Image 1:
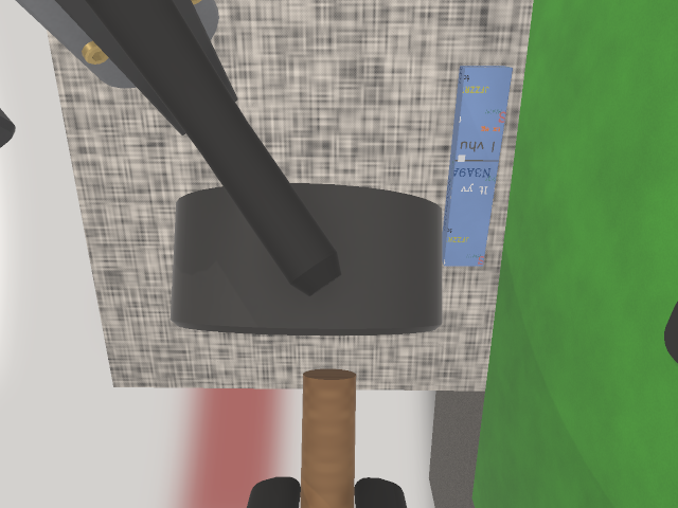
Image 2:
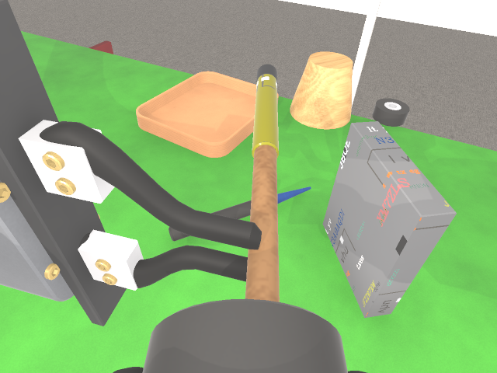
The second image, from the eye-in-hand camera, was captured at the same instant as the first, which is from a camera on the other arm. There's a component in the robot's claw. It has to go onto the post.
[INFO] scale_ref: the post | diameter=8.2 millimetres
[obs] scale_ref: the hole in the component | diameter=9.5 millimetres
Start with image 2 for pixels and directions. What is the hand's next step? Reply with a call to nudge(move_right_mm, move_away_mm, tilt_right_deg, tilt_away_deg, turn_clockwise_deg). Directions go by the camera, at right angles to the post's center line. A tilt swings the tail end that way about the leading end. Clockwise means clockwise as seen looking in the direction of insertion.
nudge(3.2, 3.3, -2, 0, 0)
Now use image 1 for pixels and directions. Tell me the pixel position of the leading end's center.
[308, 324]
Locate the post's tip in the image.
[329, 374]
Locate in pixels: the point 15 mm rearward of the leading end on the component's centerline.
[311, 224]
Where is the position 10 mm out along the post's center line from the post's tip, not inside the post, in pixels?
[330, 309]
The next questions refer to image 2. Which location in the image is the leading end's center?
[246, 344]
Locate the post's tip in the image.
[261, 316]
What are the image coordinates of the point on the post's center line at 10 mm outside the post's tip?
[260, 362]
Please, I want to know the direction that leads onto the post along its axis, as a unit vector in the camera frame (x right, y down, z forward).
[0.05, -0.68, 0.74]
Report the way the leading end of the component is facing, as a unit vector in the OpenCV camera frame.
[0.01, -0.68, 0.74]
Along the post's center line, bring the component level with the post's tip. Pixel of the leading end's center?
[247, 309]
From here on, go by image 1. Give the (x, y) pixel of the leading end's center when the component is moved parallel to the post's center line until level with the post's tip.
[307, 378]
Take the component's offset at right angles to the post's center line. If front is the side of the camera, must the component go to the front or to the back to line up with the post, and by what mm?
To the back, 3 mm.
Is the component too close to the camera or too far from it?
Too close
